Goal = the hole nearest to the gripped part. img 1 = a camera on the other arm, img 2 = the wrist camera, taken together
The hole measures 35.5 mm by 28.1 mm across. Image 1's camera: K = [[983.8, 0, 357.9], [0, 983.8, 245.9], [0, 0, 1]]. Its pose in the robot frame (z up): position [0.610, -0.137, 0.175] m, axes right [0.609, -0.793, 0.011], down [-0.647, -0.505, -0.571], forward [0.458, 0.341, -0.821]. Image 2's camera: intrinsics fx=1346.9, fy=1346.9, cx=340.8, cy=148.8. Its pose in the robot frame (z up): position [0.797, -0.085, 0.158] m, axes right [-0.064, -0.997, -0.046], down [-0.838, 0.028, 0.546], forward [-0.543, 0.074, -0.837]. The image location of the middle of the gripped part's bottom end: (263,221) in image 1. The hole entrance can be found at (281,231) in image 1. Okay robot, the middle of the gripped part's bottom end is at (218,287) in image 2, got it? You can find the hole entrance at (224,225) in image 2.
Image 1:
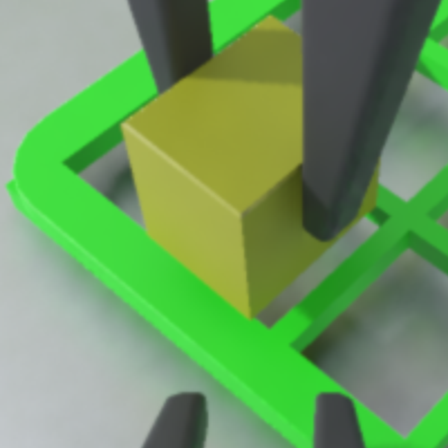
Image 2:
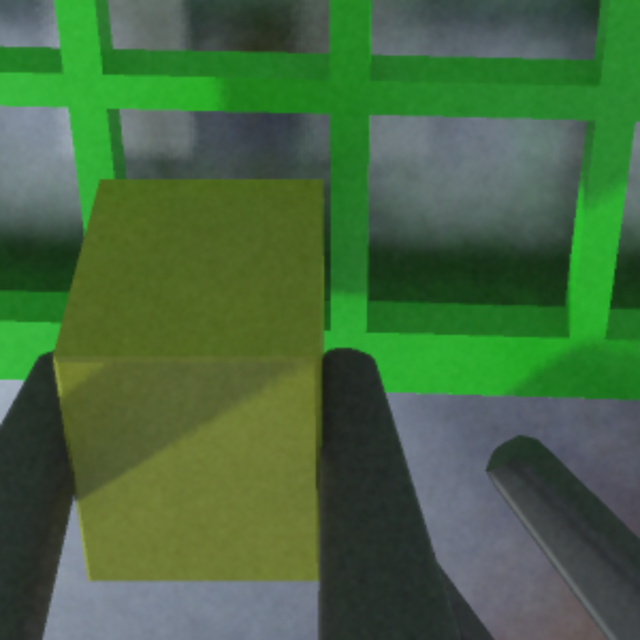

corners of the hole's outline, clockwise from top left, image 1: (167,248), (291,146), (391,216), (269,329)
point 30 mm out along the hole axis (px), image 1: (271,132)
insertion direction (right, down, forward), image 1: [-0.01, 0.57, 0.82]
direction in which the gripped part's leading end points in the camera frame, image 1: [-0.05, 0.55, 0.84]
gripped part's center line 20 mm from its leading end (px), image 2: (205,395)
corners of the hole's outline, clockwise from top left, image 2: (106,108), (329,114), (331,331), (130,325)
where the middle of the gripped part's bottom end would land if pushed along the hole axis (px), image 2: (225,250)
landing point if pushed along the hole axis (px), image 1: (266,244)

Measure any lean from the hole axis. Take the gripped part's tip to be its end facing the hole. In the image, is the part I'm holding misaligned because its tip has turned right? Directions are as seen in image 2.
No

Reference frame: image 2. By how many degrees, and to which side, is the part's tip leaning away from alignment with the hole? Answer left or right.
3 degrees, left

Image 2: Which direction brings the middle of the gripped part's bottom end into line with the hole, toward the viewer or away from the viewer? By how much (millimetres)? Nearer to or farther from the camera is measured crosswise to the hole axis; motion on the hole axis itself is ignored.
4.1 mm toward

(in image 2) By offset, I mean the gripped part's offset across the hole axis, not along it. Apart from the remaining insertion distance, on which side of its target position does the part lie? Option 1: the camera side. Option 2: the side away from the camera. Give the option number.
2

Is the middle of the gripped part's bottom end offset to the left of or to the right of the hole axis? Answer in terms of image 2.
right

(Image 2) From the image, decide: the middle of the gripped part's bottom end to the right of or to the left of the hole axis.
right
